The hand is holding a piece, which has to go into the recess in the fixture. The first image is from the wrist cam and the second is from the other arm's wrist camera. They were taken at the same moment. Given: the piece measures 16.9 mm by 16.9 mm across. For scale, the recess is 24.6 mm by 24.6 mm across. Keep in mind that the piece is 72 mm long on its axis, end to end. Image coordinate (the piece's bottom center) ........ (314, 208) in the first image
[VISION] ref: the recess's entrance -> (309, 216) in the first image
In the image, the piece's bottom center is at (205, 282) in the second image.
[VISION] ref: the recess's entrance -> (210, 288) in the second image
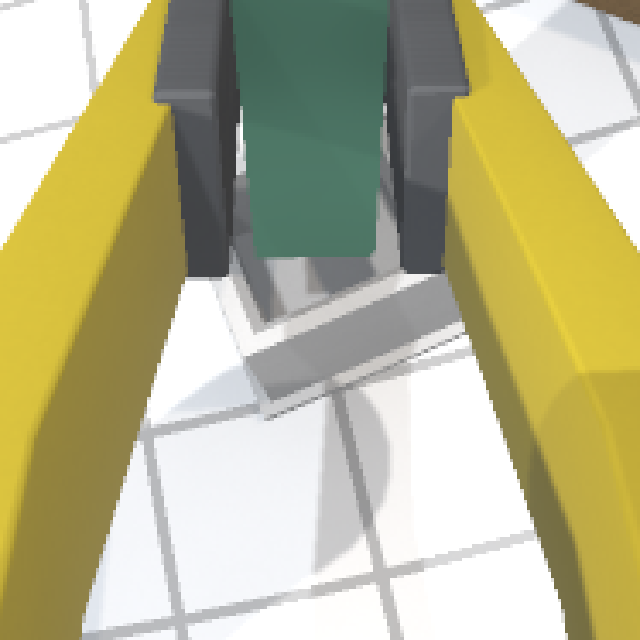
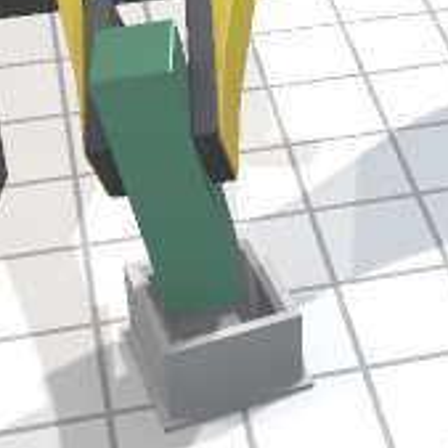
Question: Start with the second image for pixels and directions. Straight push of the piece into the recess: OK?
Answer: No. Tilt the piece's tail end 9° right and 5° away from the camera, pivoting on its bottom. Roll it 20° counterclockwise, as seen from its tail end. Then slide it straight in.
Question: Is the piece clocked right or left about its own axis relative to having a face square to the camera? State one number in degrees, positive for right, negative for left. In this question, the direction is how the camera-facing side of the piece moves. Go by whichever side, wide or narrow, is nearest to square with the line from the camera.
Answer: -14
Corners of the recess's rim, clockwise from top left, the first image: (205, 182), (354, 118), (420, 251), (261, 319)
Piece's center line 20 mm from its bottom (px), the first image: (312, 127)
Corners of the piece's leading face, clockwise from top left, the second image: (173, 262), (239, 252), (239, 303), (170, 313)
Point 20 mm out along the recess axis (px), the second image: (205, 223)
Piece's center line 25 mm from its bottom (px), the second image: (182, 208)
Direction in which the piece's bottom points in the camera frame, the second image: [0.13, 0.74, 0.66]
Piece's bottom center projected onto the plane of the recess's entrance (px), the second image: (206, 289)
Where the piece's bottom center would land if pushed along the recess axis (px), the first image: (316, 214)
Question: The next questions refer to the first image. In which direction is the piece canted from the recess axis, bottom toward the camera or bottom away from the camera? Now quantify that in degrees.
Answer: 3° toward
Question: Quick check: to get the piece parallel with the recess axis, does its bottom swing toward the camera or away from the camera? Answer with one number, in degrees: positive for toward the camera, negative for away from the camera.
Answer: -3
